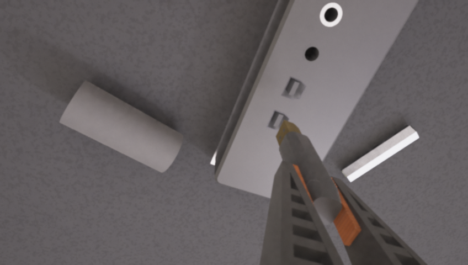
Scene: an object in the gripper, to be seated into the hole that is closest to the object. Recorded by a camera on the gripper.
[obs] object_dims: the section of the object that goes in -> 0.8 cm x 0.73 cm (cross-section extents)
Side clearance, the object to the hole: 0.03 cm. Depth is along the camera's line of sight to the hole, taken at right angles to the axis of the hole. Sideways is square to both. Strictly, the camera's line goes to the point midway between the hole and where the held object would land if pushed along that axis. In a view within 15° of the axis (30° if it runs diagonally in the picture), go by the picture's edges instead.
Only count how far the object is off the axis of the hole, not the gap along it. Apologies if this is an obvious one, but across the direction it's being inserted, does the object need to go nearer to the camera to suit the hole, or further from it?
further

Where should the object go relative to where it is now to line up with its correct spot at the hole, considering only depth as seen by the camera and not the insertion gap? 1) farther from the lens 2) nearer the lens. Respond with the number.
1

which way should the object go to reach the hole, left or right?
left
